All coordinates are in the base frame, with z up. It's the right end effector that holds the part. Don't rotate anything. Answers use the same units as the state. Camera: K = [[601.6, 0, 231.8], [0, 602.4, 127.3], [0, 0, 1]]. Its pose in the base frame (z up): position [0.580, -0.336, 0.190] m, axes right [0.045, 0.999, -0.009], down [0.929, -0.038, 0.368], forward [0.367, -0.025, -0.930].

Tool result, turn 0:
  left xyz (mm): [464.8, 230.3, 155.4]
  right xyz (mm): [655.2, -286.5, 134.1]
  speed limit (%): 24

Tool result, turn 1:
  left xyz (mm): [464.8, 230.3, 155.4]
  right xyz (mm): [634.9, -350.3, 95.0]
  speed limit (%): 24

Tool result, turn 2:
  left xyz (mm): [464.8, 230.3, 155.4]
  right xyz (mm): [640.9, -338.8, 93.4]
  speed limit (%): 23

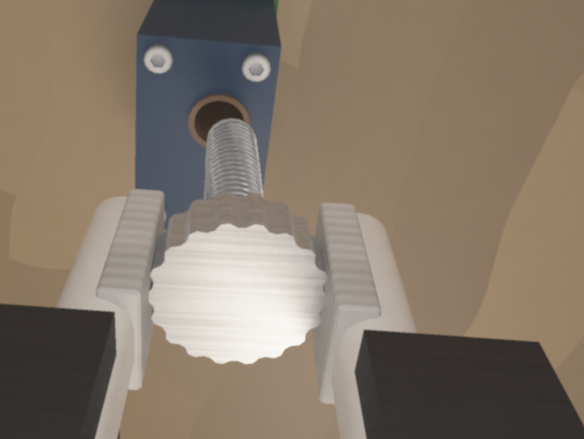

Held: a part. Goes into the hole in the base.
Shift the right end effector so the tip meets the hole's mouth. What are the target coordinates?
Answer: [640.5, -342.0, 83.7]
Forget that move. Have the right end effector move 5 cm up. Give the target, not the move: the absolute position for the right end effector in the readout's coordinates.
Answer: [640.9, -338.8, 143.4]
